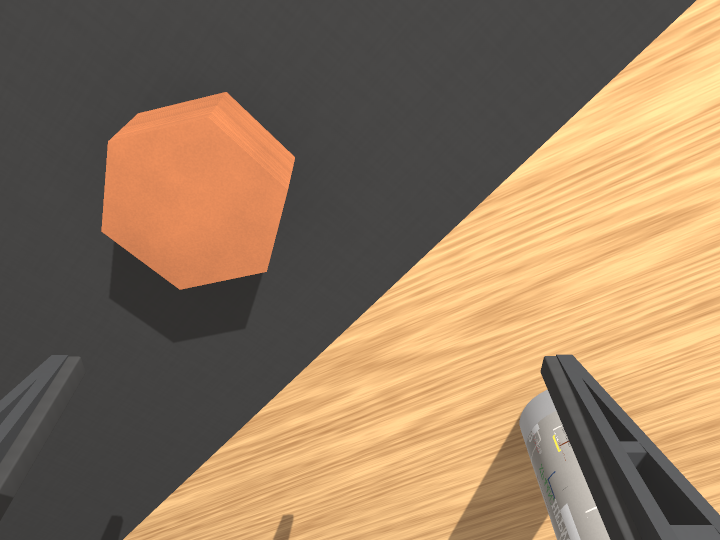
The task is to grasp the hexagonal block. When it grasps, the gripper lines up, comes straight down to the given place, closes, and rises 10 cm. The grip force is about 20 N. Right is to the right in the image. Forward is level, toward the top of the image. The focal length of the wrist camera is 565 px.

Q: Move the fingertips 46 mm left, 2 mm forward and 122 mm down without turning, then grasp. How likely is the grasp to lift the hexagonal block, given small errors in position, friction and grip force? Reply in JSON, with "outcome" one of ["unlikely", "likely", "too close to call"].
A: {"outcome": "too close to call"}

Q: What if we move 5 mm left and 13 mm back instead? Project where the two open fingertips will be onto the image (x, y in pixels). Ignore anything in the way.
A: (77, 413) and (507, 411)

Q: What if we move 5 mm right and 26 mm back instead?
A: (142, 456) and (546, 454)

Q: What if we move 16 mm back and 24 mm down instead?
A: (142, 344) and (501, 344)
